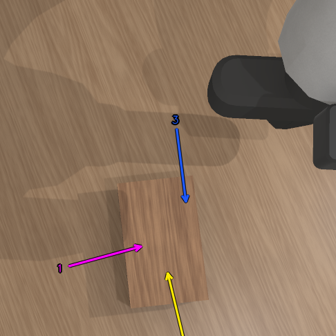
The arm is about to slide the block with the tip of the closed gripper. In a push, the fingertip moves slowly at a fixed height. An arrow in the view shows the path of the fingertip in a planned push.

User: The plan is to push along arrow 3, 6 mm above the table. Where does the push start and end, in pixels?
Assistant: From [176, 129] to [185, 201]

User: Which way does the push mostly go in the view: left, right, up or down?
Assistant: down

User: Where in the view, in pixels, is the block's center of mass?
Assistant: [160, 242]

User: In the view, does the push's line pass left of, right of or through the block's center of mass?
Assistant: Right of it

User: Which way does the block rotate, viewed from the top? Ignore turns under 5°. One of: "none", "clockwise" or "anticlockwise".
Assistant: clockwise
